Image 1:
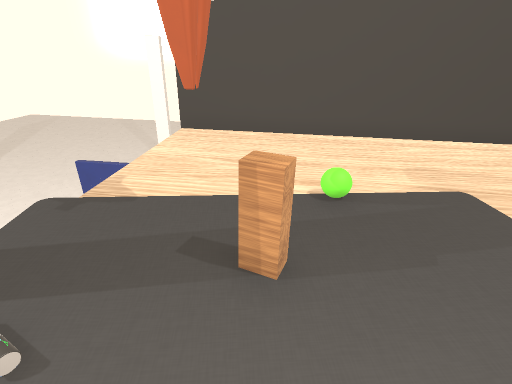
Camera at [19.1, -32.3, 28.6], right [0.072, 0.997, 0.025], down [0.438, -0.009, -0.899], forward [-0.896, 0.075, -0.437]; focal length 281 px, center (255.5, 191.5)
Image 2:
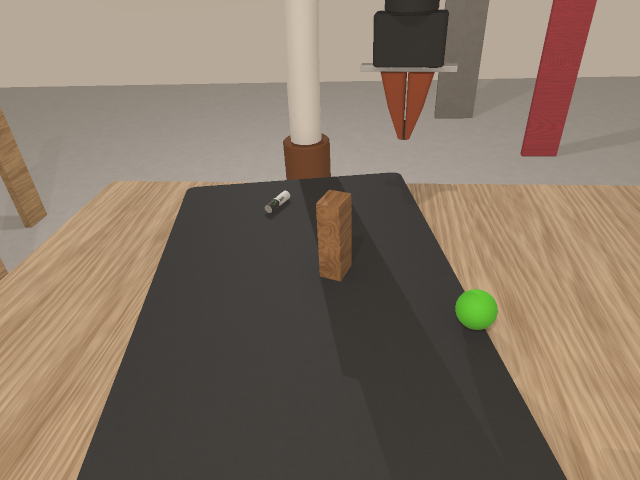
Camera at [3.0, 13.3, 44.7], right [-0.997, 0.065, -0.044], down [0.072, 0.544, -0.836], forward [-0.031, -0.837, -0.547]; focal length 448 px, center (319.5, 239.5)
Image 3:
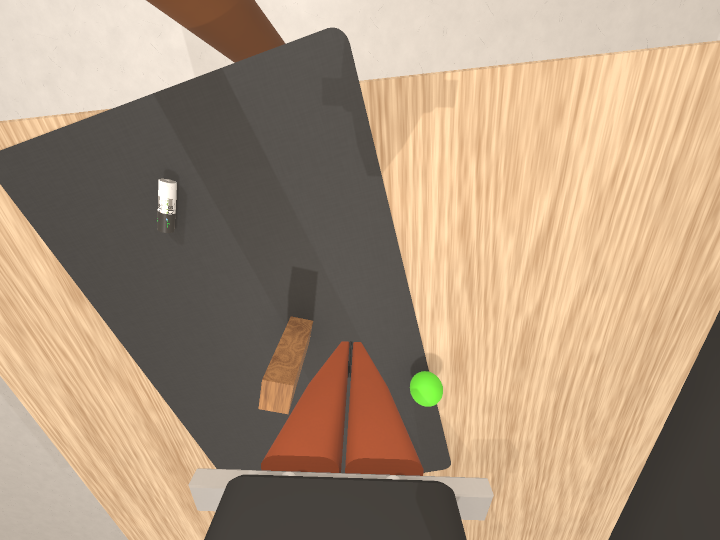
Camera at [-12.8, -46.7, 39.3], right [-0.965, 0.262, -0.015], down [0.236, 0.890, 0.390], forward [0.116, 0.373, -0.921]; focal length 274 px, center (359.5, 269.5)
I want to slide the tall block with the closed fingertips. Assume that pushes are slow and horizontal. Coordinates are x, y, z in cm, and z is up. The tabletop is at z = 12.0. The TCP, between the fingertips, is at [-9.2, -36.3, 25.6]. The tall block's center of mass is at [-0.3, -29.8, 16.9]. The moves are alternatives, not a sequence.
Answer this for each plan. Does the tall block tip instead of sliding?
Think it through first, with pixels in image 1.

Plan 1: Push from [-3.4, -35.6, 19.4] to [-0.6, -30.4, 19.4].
Center of mass: [265, 216]
Path: [196, 173] to [259, 186]
The push is 7.4 cm up, and the edge of the base is 1.8 cm past the center of mass.
Tipping takes table friction over about 0.2, and most tables have more.
Answer: Yes

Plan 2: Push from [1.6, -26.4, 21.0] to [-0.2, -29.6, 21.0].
Center of mass: [265, 216]
Path: [319, 178] to [271, 169]
The push is 9.0 cm up, and the edge of the base is 1.8 cm past the center of mass.
Tipping takes table friction over about 0.2, and most tables have more.
Answer: Yes
